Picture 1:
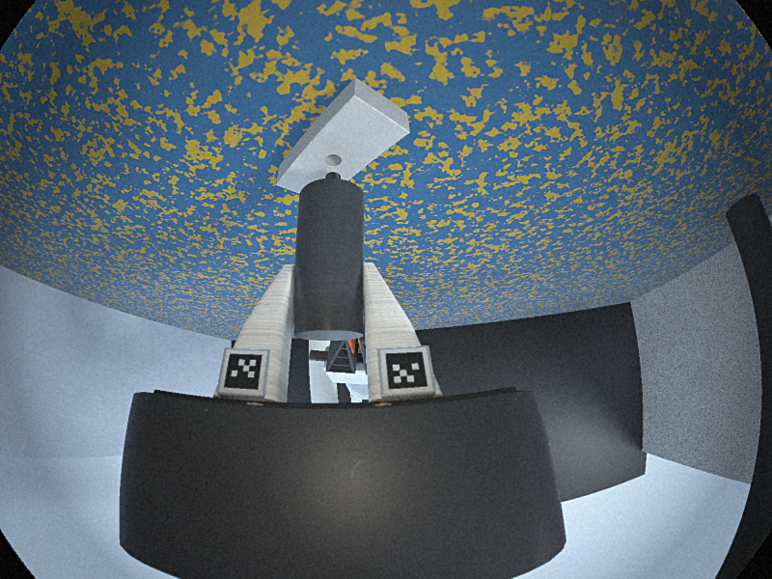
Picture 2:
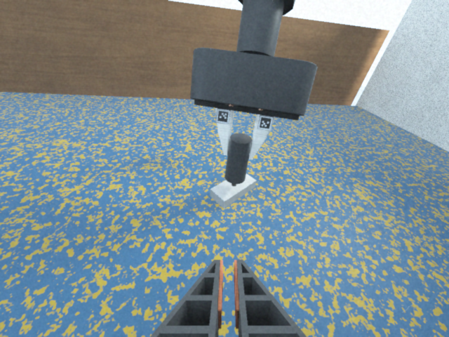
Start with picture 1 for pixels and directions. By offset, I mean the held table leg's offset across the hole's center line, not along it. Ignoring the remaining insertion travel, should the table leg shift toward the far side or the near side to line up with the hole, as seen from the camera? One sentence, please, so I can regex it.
It should shift toward the near side.
